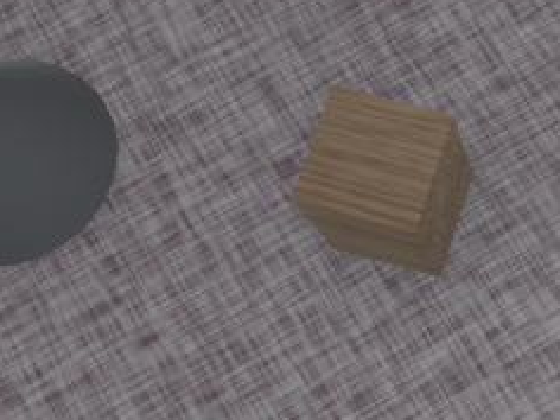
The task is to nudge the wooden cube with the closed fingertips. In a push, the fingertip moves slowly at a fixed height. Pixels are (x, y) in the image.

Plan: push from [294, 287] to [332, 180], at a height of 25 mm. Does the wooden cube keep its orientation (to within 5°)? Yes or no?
No
